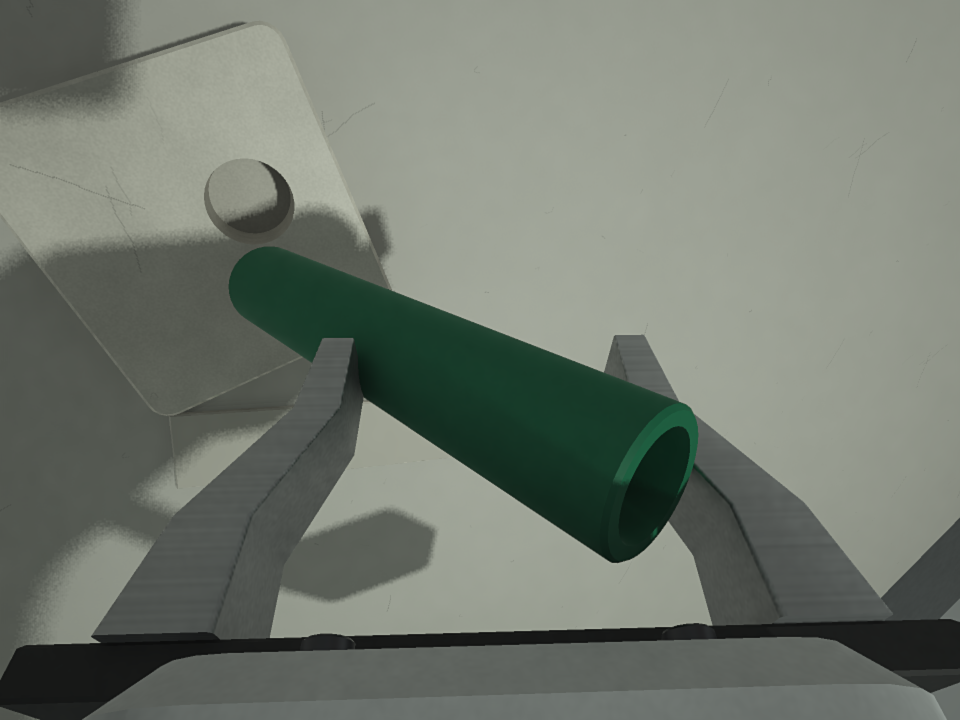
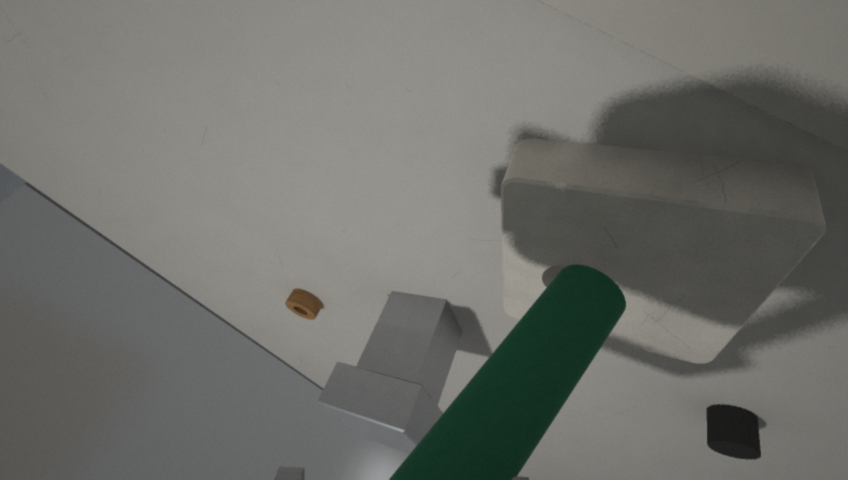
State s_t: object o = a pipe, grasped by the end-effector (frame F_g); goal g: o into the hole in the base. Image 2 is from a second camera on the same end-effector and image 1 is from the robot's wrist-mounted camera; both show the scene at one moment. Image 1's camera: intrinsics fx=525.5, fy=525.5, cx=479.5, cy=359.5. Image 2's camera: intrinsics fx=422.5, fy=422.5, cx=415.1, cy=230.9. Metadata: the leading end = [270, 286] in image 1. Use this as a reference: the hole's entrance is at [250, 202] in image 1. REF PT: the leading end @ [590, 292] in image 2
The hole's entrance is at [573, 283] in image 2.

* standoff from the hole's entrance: 16.6 mm

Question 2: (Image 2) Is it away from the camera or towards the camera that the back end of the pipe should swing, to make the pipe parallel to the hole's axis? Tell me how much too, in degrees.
away, 8°

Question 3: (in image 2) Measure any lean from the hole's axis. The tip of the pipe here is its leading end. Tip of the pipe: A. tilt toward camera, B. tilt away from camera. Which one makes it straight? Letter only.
A

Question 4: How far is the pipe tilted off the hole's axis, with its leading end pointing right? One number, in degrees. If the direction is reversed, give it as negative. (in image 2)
20

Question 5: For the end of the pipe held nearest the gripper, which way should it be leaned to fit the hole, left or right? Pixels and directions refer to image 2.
right
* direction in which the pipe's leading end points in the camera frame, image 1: [-0.68, -0.31, 0.67]

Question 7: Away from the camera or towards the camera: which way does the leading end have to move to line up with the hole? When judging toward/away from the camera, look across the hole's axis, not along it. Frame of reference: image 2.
away
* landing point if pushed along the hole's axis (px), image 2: [596, 254]
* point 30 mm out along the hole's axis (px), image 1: [250, 217]
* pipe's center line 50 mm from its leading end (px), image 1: [358, 332]
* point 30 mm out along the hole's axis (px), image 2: [561, 350]
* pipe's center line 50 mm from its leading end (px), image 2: [507, 404]
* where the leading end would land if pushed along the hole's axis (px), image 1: [268, 273]

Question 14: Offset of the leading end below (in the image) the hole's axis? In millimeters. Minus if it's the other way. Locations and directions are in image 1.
22.1

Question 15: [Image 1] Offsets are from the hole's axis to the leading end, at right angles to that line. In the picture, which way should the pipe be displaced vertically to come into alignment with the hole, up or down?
Up
